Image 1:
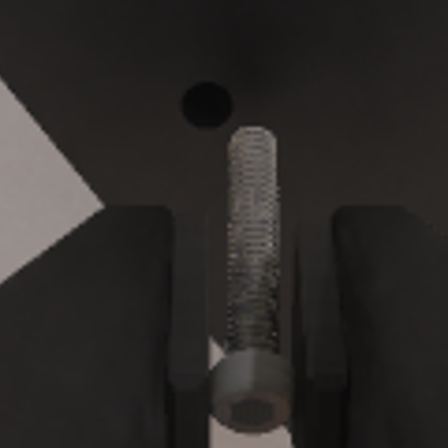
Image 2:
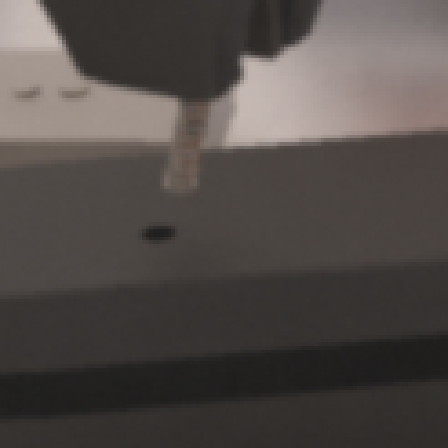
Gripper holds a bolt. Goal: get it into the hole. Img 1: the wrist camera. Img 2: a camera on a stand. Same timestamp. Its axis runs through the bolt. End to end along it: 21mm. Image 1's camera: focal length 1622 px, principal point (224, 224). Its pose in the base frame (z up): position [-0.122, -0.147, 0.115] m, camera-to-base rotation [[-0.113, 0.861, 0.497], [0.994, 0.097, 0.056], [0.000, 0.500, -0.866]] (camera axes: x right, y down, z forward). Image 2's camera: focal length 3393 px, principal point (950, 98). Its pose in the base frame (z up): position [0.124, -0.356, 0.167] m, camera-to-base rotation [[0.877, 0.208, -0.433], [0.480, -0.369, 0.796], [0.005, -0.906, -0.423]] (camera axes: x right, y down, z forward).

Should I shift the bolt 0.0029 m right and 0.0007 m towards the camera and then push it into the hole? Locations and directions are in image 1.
No. That move goes the wrong way. Swing the bolt's tail end 17° towards the camera, pivoting on its tip. Shift the bolt 0.0029 m left and 0.0007 m towards the camera. Then slide it straight in.
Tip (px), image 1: (253, 142)
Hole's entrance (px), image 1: (207, 105)
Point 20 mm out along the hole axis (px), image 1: (203, 268)
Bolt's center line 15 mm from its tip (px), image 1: (252, 327)
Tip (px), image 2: (179, 185)
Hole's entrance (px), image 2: (158, 233)
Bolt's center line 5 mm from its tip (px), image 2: (187, 142)
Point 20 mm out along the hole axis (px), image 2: (138, 38)
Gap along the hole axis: 0.0038 m
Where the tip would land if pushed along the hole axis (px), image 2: (182, 221)
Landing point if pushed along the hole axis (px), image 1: (252, 115)
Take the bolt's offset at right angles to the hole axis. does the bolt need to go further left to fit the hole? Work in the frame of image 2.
yes
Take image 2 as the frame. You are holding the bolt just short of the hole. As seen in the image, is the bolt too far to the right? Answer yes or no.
Yes
